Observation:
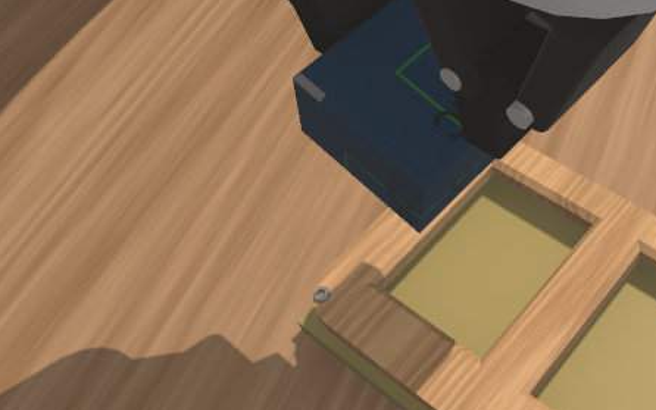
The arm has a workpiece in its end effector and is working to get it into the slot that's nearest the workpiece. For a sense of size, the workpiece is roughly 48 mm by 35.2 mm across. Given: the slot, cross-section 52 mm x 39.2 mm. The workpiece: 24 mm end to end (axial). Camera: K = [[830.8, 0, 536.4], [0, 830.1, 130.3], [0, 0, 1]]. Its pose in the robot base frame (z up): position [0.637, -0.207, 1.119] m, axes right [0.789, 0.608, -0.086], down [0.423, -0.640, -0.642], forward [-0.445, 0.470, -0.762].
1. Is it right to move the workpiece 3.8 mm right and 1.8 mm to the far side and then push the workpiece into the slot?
Not yet. Swing the workpiece's rear end 10.7° left and 14.9° to the far side, pivoting on its lower end. Then make that move, and guide it straight in.

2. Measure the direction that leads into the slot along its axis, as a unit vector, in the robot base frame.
[0.00, 0.00, -1.00]

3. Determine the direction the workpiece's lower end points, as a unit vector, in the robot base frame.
[-0.31, 0.01, -0.95]

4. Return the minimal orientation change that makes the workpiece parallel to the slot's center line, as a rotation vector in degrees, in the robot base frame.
[0, -18, 0]

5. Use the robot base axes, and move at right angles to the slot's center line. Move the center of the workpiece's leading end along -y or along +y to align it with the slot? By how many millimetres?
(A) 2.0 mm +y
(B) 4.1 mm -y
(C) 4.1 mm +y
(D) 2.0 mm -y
C
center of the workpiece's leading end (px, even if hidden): (435, 114)
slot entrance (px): (486, 250)
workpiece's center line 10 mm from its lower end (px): (437, 92)
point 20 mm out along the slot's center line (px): (476, 211)
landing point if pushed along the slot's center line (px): (474, 259)
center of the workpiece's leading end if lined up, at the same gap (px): (449, 105)
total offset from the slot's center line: 4.2 mm
